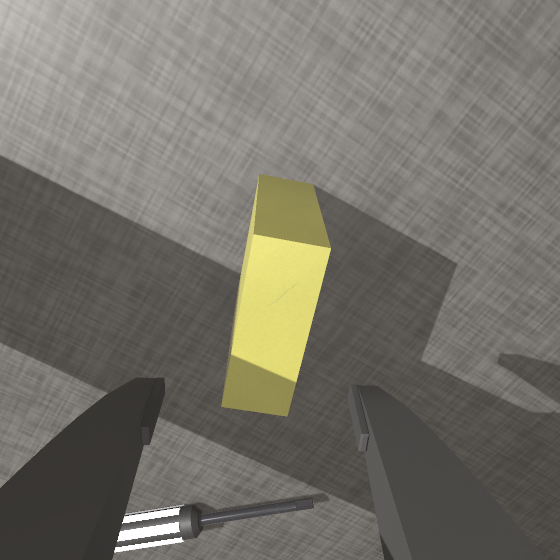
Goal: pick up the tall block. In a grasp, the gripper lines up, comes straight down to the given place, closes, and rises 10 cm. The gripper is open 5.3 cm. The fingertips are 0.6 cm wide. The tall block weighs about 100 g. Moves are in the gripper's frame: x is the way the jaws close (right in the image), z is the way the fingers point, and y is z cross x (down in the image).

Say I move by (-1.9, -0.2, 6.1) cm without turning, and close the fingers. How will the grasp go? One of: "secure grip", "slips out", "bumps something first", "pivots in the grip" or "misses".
bumps something first
